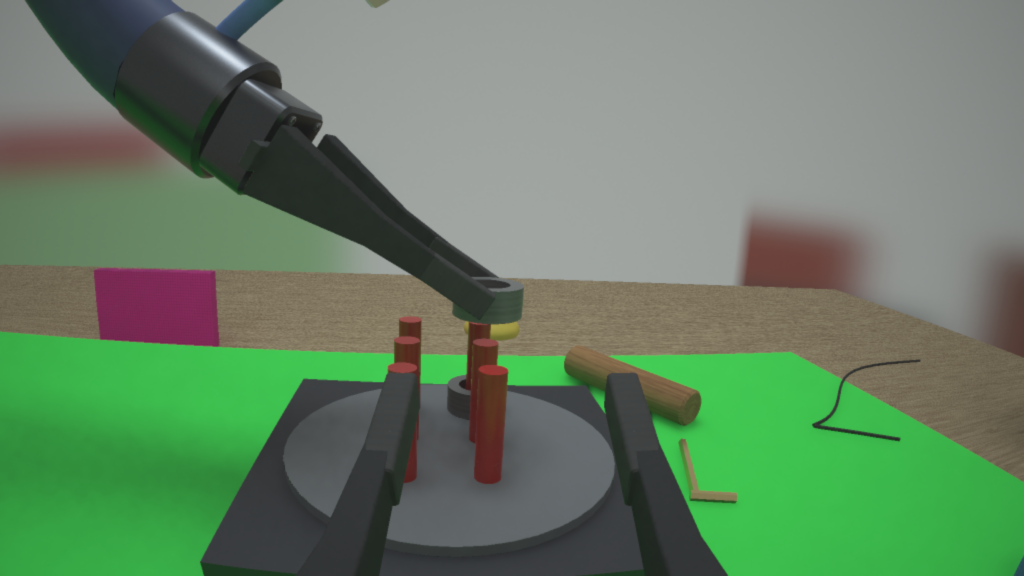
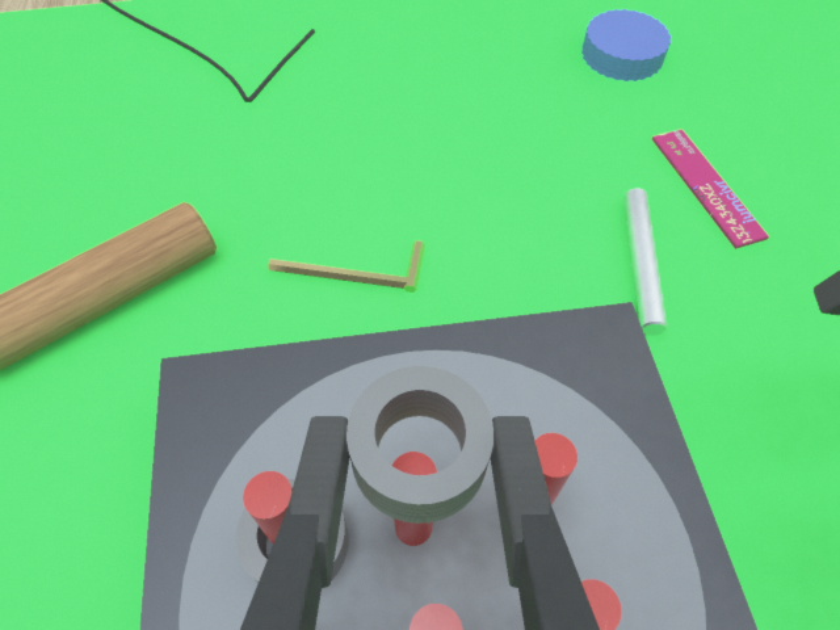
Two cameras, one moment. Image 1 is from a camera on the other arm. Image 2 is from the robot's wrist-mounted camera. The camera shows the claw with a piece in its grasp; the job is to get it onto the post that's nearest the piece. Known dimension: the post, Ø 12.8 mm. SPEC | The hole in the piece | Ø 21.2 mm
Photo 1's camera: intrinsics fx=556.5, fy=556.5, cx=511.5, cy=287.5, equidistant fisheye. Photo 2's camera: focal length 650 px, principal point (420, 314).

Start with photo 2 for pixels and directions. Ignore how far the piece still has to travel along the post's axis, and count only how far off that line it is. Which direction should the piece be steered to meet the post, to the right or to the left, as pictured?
It should be steered to the left.
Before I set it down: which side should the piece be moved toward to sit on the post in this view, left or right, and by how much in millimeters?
Left, 1.5 millimeters
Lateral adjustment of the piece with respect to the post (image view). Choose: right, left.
Left
